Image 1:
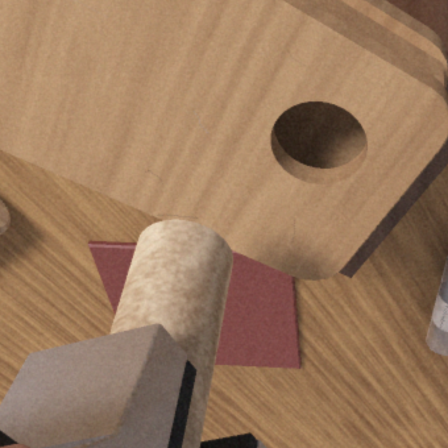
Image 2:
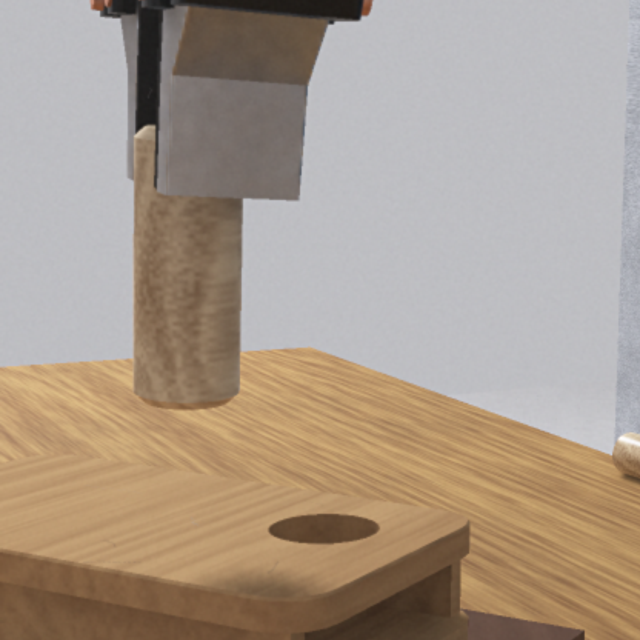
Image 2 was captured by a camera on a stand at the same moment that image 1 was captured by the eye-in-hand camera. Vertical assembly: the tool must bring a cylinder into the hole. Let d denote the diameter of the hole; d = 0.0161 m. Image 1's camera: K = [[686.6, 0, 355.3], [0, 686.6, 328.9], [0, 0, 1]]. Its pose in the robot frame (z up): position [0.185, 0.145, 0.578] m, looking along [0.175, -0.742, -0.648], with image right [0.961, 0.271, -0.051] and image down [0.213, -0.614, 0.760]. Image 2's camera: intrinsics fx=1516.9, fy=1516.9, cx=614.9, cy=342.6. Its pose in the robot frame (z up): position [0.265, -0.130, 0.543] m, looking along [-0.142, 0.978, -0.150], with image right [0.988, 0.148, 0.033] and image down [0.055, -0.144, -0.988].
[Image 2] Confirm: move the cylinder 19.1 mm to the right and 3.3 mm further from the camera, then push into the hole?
No. Tilt the cylinder's rear end 3 degrees further from the camera, pivoting on its tip. Then make that move, and slide it straight in.
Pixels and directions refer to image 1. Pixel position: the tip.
(187, 247)
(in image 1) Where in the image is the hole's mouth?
(319, 145)
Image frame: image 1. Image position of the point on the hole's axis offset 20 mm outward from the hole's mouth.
(307, 225)
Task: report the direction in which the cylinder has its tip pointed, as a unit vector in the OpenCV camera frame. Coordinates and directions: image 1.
[0.02, -0.79, 0.61]
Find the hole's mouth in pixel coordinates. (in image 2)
(324, 528)
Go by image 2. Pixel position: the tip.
(186, 399)
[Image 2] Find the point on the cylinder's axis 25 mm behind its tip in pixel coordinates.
(188, 221)
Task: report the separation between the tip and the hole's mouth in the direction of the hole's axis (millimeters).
20.0 mm
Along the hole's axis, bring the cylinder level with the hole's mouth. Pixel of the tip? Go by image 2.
(188, 538)
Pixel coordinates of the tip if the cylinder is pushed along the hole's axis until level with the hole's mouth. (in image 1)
(211, 168)
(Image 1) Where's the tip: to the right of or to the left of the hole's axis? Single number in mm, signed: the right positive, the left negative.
-16.4
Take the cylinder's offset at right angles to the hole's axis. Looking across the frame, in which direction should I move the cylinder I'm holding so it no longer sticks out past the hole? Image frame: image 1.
To the right.
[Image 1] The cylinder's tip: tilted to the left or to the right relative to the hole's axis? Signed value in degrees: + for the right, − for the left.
-2
